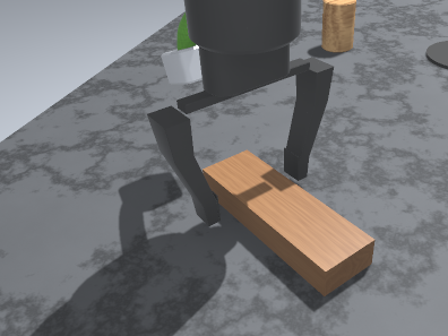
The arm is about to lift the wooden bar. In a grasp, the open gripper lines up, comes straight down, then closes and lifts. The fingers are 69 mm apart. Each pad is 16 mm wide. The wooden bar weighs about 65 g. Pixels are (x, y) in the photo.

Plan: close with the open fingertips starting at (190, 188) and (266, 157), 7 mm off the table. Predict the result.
It's held firmly, and lifts cleanly.
